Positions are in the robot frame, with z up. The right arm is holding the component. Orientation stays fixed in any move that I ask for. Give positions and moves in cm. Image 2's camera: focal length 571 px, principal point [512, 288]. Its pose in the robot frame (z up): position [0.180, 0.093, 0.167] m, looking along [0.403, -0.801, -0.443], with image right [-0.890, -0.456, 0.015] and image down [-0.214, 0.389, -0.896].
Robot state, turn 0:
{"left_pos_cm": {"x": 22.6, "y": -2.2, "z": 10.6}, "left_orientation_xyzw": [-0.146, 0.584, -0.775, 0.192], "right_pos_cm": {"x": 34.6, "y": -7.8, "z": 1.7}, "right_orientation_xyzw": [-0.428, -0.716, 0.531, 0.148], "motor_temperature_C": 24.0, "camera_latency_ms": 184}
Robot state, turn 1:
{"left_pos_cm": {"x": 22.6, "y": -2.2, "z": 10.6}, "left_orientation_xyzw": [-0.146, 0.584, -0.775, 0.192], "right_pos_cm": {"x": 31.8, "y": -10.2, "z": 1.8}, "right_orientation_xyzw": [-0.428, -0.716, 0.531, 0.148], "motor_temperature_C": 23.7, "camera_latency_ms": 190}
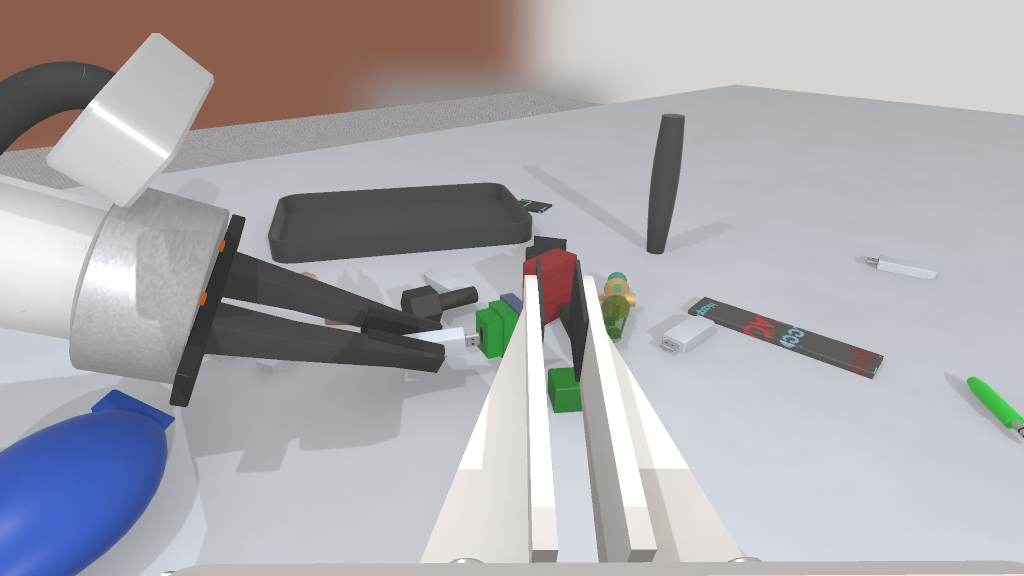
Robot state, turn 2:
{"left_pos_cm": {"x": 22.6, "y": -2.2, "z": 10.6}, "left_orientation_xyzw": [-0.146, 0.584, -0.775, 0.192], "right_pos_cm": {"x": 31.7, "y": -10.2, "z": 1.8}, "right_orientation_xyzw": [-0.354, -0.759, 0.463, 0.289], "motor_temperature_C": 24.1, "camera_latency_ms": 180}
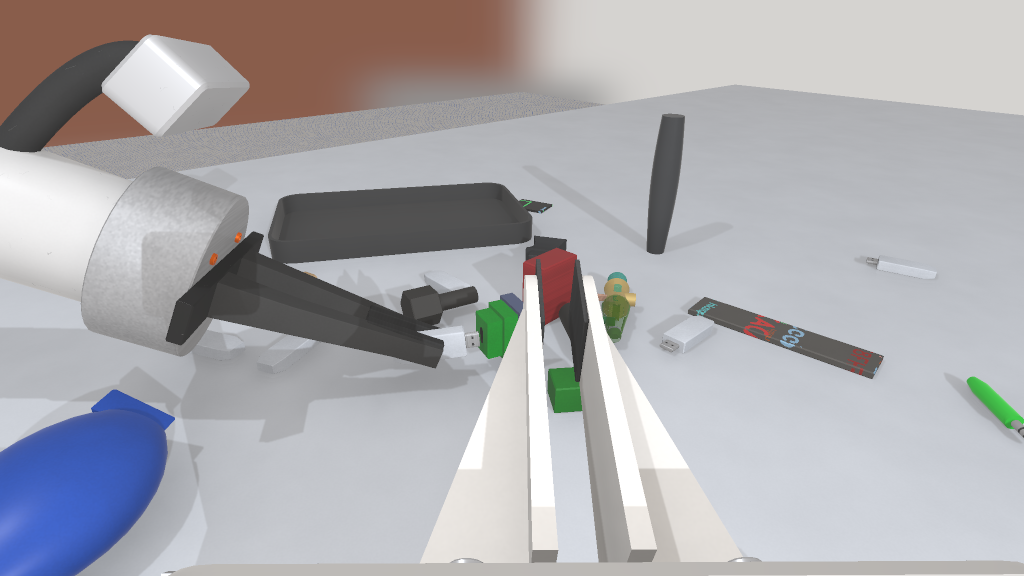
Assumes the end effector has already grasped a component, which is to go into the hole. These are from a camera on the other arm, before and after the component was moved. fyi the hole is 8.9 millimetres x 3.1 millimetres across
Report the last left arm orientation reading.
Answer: [-0.146, 0.584, -0.775, 0.192]
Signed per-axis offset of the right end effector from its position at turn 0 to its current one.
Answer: {"x": -2.9, "y": -2.4, "z": 0.1}
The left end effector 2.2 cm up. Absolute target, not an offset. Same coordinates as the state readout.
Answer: {"x": 22.6, "y": -2.2, "z": 12.8}
